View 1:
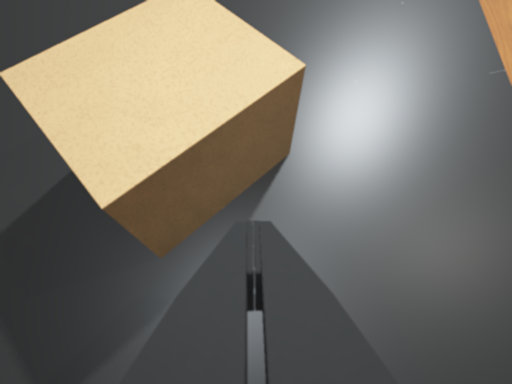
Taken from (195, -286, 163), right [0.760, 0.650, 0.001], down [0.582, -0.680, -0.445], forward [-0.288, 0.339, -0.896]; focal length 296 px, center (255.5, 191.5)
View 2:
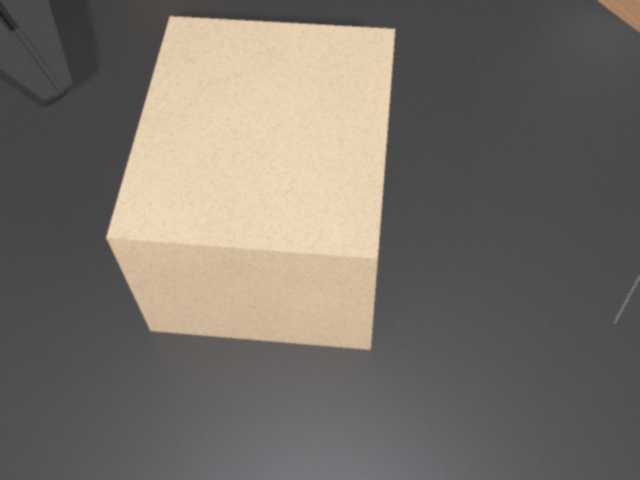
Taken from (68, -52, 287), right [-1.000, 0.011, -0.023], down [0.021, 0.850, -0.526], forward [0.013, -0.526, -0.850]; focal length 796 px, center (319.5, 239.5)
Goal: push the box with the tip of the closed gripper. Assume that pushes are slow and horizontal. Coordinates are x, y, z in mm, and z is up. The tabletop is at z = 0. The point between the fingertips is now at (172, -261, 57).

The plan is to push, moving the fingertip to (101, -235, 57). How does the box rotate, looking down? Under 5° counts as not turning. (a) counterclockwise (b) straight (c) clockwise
b

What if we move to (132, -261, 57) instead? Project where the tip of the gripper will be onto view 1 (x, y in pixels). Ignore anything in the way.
(179, 176)

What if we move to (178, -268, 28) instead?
(254, 276)

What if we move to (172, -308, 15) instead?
(185, 342)

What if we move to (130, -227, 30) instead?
(235, 157)

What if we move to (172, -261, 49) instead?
(253, 243)

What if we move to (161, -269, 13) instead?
(228, 261)

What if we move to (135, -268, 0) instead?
(197, 235)

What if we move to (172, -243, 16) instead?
(276, 235)
